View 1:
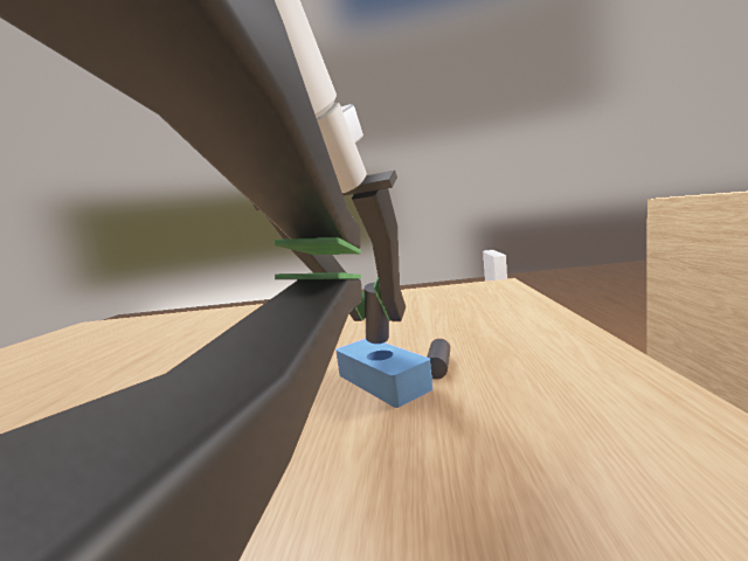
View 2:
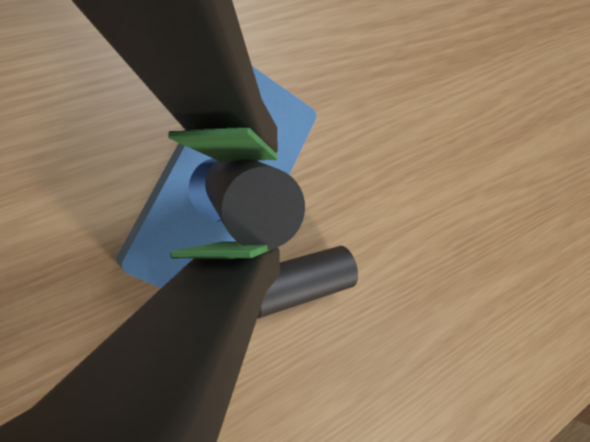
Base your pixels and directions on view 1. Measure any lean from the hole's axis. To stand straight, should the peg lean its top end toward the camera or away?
away

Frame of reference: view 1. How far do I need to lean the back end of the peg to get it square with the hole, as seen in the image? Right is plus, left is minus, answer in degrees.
-6°

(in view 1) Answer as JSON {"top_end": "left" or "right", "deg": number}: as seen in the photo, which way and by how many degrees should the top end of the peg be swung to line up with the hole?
{"top_end": "left", "deg": 6}

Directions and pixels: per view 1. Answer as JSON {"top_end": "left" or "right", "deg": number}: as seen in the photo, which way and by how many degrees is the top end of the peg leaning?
{"top_end": "right", "deg": 6}

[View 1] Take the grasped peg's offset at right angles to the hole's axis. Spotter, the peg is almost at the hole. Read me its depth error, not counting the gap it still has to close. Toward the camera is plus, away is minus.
-0.8 mm

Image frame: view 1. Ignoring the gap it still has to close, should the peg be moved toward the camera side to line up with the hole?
Yes
